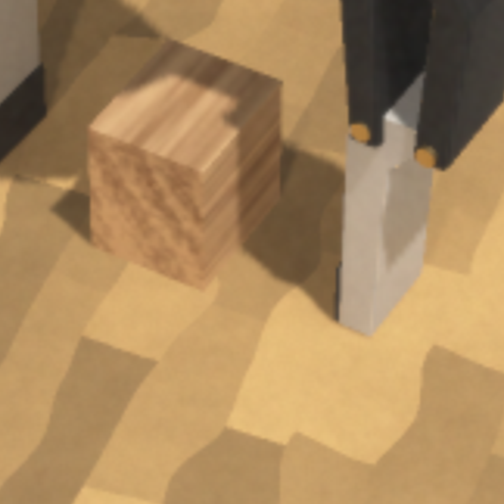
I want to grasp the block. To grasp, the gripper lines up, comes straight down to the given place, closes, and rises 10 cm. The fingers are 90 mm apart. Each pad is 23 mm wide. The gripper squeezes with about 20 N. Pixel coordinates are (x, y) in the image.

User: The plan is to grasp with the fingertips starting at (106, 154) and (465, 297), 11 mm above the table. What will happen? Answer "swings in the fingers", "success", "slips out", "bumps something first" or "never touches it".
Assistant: success
